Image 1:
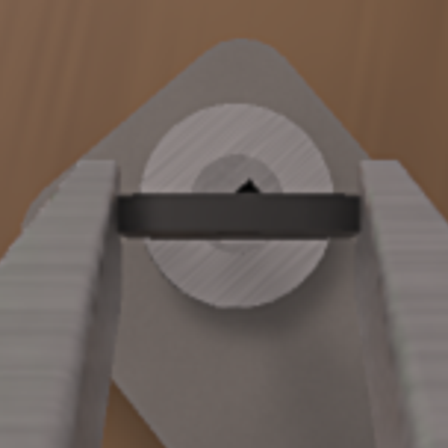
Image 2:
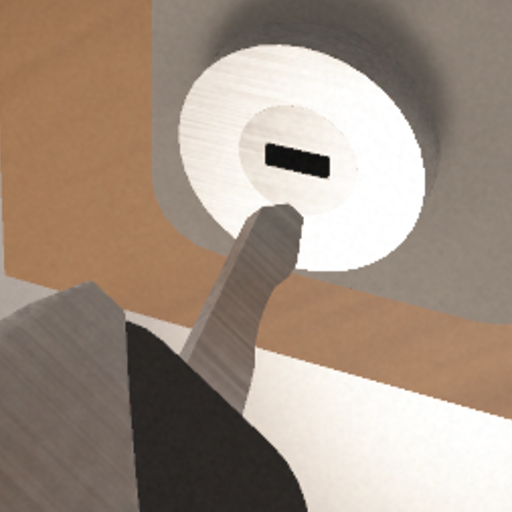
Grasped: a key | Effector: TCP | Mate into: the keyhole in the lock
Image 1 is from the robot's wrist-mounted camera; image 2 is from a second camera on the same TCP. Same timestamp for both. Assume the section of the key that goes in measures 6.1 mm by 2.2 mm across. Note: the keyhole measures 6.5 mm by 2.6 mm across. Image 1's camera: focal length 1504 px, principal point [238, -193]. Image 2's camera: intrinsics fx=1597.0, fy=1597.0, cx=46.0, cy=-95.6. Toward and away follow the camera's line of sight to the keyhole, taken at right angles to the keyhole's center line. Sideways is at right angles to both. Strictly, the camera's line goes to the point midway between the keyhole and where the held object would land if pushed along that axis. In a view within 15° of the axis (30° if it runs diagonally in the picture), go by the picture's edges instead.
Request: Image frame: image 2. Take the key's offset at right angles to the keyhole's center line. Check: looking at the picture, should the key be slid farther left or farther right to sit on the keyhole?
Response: Farther left
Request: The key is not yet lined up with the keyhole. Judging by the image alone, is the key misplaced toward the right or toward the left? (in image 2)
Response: Toward the right
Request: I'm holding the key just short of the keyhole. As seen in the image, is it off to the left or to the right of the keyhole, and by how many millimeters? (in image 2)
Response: To the right, 2 mm
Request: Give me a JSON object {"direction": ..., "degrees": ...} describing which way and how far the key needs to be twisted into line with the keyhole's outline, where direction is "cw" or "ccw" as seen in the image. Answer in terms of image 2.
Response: {"direction": "ccw", "degrees": 41}
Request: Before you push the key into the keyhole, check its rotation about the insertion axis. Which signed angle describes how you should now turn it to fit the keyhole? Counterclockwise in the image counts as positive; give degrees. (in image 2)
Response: +41°
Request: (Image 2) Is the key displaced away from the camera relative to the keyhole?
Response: No
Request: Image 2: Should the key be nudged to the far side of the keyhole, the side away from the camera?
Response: Yes
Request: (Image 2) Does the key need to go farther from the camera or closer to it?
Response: Farther from the camera, by 4 mm.
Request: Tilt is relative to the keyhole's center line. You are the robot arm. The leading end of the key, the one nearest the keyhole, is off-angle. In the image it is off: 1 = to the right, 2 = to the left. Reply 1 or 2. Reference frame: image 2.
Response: 2
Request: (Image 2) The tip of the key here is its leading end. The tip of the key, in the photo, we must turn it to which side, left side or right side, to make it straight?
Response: right
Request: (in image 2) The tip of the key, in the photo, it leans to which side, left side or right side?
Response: left
